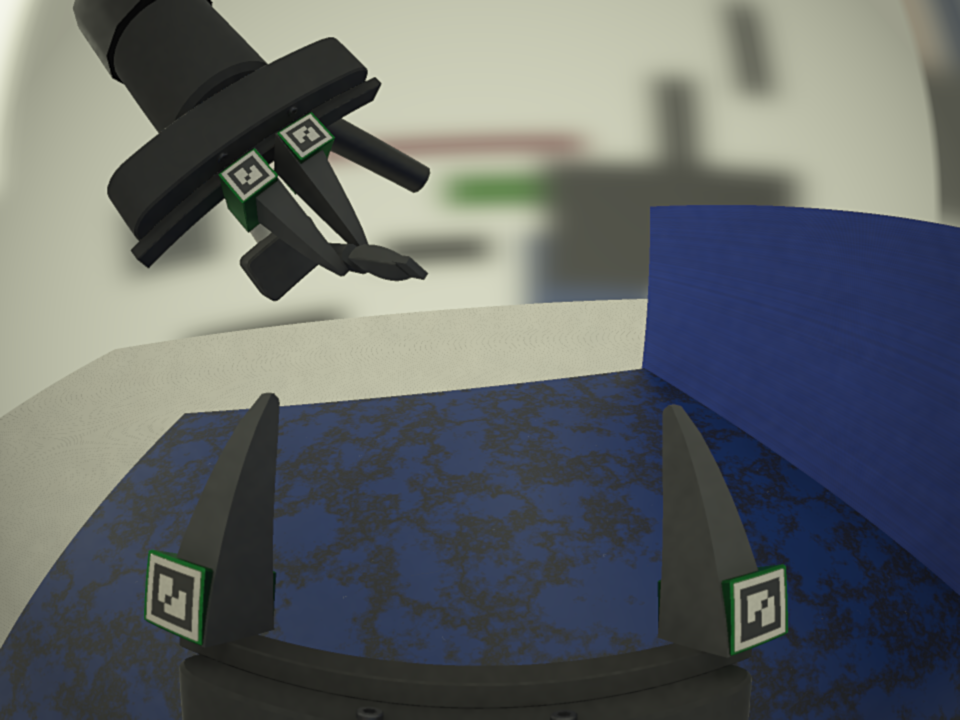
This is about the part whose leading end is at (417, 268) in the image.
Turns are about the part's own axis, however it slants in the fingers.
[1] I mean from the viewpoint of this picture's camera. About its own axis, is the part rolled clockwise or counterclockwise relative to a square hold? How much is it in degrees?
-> Counterclockwise, 17°
